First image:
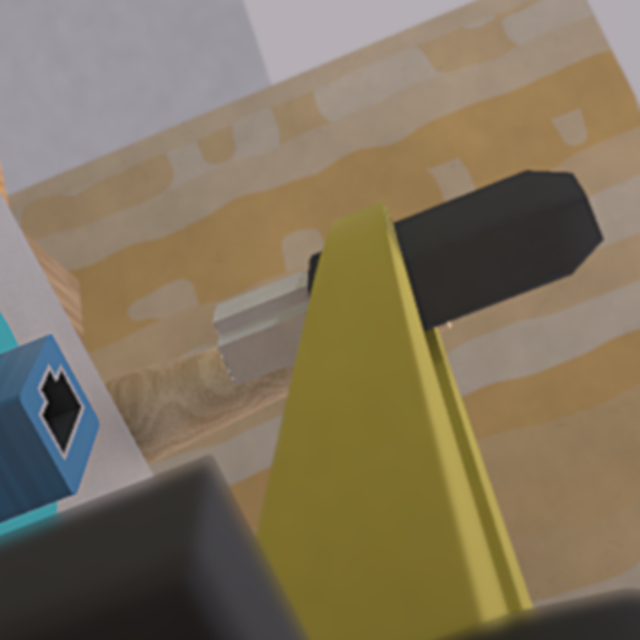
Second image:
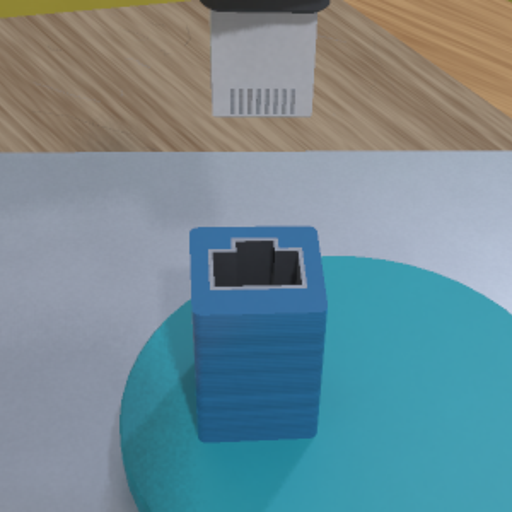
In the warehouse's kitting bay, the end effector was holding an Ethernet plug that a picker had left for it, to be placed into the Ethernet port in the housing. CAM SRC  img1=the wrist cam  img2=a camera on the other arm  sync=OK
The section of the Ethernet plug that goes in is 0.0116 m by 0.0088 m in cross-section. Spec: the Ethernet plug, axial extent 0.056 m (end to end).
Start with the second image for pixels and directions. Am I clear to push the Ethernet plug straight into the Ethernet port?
Yes. It's lined up and straight, so slide it straight in.
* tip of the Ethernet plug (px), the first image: [229, 345]
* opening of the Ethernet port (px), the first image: [62, 411]
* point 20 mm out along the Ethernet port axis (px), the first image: [184, 363]
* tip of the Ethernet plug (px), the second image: [260, 101]
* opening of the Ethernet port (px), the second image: [257, 268]
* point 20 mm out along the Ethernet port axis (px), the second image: [258, 150]
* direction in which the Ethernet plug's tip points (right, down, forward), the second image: [-0.09, 0.64, 0.76]
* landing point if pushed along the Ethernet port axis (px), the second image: [258, 269]
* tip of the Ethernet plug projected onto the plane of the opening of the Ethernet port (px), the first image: [62, 411]

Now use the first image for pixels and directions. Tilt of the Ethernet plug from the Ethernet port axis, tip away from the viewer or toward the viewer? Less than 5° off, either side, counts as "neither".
neither
